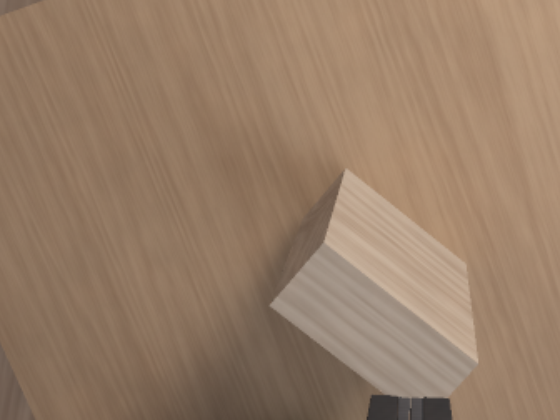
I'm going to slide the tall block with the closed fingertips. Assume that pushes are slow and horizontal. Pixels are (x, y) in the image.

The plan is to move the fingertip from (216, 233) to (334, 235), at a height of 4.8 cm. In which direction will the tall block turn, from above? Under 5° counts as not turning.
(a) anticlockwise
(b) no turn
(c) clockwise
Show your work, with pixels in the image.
In the image, it goes mostly right.
The center of mass is at (380, 282). Projected to the push's height, it's at (379, 288).
The push's line passes above the center of mass.
Pushing right, above the center of mass, turns it clockwise.
Answer: c
